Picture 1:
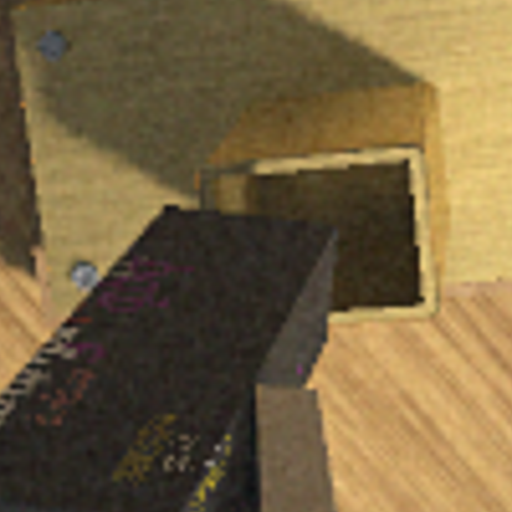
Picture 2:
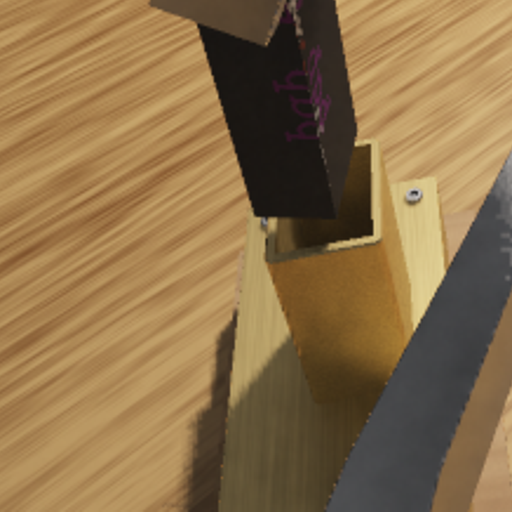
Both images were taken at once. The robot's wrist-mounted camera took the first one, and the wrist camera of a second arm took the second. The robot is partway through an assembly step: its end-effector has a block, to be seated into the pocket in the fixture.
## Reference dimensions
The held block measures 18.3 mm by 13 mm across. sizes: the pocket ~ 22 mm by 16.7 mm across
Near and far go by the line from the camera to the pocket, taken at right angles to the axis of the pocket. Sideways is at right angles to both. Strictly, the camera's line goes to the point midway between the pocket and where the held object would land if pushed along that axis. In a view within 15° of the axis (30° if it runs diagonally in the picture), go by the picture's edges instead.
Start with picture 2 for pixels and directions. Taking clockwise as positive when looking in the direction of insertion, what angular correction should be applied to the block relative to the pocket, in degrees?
-12°

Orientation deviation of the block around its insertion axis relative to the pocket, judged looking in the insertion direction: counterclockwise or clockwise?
clockwise

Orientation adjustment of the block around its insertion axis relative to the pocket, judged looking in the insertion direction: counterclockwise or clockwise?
counterclockwise

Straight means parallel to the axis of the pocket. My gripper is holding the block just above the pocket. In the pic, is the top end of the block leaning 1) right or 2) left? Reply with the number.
1

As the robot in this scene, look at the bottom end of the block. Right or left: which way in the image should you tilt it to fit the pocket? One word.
right

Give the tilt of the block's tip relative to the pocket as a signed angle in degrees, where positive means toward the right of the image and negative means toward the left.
-2°

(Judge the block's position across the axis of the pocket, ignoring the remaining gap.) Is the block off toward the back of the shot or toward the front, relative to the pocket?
Toward the front

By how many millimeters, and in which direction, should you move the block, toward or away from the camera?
6 mm away from the camera

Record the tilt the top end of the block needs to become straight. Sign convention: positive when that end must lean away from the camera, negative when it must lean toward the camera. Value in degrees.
5°

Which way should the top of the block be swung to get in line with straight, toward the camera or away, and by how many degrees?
Away from the camera, 5°

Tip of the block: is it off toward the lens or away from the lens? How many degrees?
Away from the lens, 5°

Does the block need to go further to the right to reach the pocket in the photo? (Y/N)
Y

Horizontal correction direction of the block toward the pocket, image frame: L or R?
R
